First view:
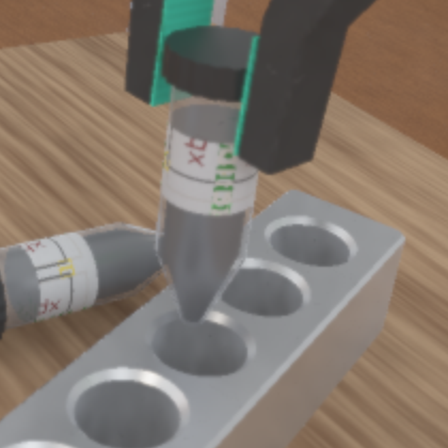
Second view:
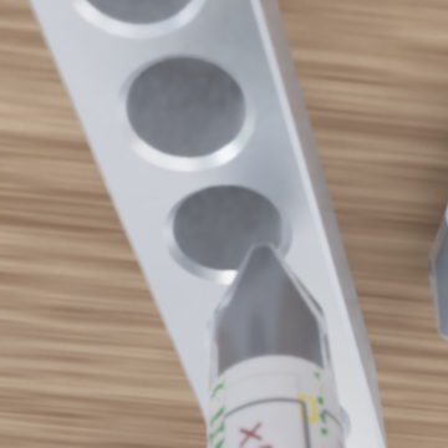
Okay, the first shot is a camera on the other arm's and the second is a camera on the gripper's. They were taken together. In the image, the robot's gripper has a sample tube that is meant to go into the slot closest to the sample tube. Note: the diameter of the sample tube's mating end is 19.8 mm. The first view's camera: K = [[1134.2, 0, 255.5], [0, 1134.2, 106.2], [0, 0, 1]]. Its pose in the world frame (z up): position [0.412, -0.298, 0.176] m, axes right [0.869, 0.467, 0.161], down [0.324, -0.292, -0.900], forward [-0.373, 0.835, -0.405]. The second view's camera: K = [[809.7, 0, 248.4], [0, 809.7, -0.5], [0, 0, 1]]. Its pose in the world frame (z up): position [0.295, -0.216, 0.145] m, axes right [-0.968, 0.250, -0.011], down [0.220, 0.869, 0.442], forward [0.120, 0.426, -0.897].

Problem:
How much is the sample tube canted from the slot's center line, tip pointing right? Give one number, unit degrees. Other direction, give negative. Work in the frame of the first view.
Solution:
2

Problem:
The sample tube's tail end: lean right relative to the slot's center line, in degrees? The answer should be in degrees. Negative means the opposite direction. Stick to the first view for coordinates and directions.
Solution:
-2

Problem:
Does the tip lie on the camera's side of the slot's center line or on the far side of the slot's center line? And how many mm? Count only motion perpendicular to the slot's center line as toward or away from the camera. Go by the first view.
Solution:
Far side, 6.9 mm

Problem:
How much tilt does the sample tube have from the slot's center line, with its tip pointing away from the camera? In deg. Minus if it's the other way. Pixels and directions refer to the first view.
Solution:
-2
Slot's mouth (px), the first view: (200, 341)
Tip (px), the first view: (192, 319)
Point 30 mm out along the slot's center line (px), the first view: (221, 221)
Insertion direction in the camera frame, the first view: [-0.16, 0.90, 0.41]
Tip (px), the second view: (262, 251)
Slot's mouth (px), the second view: (227, 235)
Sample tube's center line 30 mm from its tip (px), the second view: (272, 391)
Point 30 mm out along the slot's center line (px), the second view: (221, 374)
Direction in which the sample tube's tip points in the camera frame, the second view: [-0.03, -0.44, 0.90]
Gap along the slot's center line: 0.3 mm
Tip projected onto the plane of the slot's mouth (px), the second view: (262, 250)
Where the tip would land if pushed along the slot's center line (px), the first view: (191, 320)

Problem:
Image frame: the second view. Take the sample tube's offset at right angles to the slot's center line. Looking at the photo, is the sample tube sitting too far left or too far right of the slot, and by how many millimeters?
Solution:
Too far right, 6.6 mm
